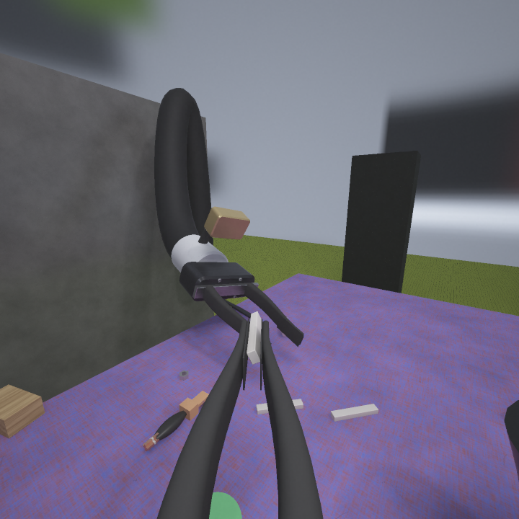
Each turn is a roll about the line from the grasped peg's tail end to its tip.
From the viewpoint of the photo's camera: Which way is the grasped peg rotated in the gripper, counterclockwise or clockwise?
counterclockwise

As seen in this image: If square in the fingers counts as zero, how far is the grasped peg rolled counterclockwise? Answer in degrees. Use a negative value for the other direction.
+24

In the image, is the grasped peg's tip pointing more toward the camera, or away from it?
away

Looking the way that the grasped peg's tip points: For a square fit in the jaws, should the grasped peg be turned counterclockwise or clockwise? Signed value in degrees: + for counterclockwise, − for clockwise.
-24
